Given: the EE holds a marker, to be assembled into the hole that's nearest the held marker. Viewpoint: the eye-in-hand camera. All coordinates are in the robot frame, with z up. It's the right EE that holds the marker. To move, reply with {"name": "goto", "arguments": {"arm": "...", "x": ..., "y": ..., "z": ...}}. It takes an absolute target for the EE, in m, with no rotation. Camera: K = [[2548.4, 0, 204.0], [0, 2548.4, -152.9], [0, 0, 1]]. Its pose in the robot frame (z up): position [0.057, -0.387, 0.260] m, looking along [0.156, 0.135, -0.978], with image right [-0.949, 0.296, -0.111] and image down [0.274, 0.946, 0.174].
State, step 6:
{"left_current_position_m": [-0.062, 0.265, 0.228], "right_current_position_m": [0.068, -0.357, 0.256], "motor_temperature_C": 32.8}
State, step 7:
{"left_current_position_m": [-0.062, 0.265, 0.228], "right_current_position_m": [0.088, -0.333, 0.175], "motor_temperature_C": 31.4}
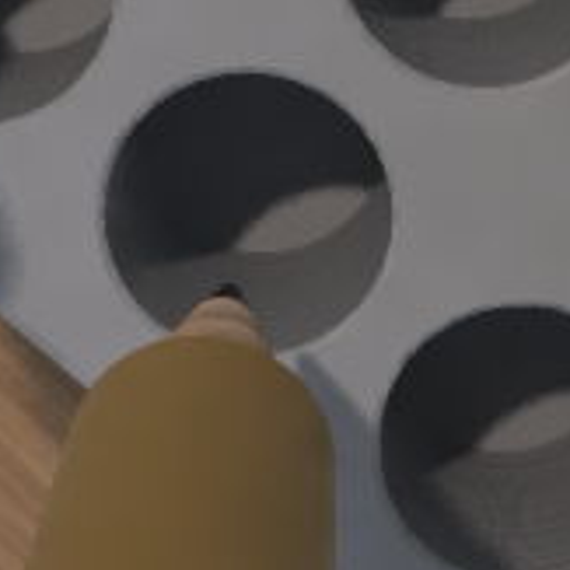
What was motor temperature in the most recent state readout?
31.4 C

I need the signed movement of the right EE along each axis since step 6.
[0.020, 0.024, -0.081]

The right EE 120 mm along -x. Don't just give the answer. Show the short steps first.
Now at [0.088, -0.333, 0.175]
Move by [-0.120, 0.000, 0.000]
x: 0.088 - 0.120 = -0.032
y: -0.333 + 0.000 = -0.333
z: 0.175 + 0.000 = 0.175
Answer: {"name": "goto", "arguments": {"arm": "right", "x": -0.032, "y": -0.333, "z": 0.175}}

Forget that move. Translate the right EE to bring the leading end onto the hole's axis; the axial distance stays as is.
{"name": "goto", "arguments": {"arm": "right", "x": 0.087, "y": -0.333, "z": 0.175}}
